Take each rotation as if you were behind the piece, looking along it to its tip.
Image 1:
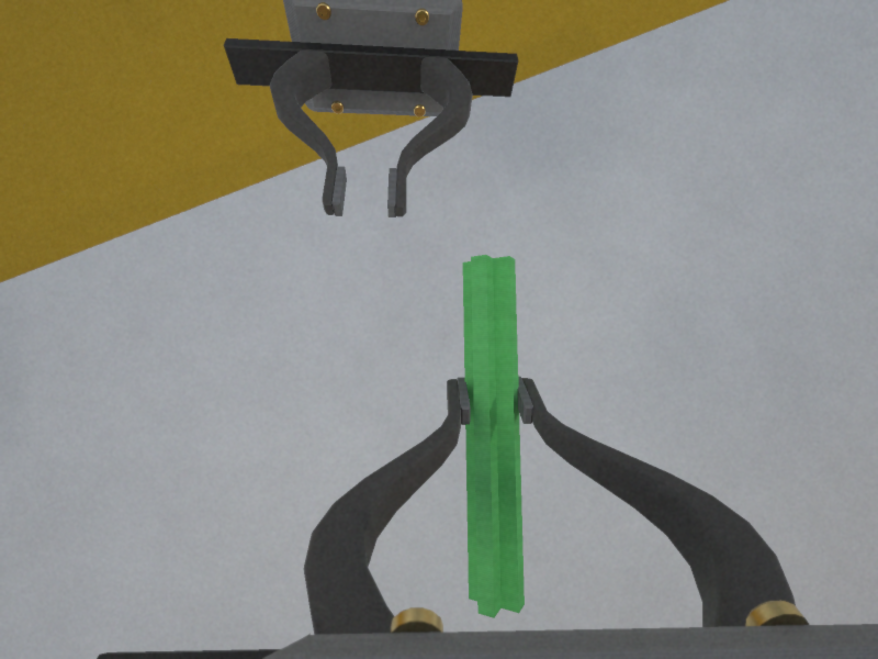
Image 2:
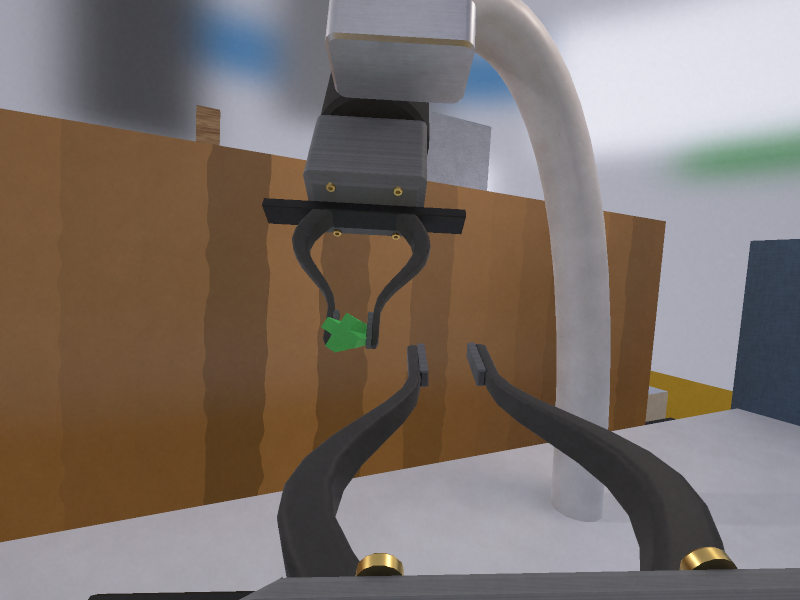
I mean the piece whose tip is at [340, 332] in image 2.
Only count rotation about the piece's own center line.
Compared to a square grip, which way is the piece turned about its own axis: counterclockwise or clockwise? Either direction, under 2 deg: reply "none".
counterclockwise
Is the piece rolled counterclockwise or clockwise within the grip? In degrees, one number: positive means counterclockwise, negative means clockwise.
29.5
